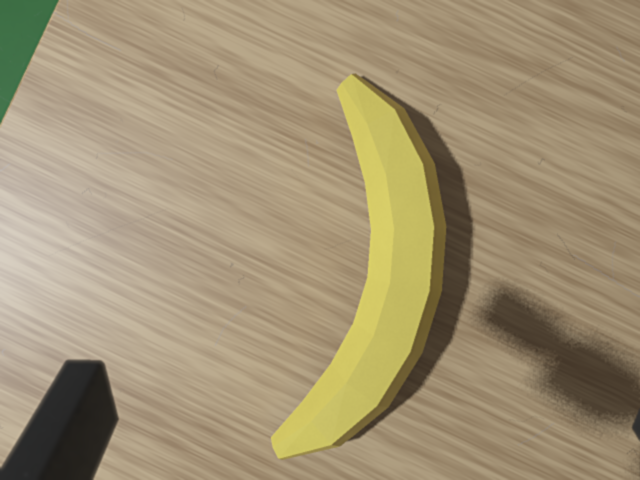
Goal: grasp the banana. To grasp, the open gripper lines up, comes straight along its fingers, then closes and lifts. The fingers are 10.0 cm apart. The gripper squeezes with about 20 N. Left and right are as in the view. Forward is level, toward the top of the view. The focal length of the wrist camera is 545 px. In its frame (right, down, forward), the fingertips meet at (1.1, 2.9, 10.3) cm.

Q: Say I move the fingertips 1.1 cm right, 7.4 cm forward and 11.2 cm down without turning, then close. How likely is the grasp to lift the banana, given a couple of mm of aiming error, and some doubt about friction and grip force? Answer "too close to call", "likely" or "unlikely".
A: unlikely

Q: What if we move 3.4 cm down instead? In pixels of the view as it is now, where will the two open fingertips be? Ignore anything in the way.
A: (165, 353) and (563, 359)

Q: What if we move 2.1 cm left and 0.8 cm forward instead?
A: (4, 349) and (530, 356)
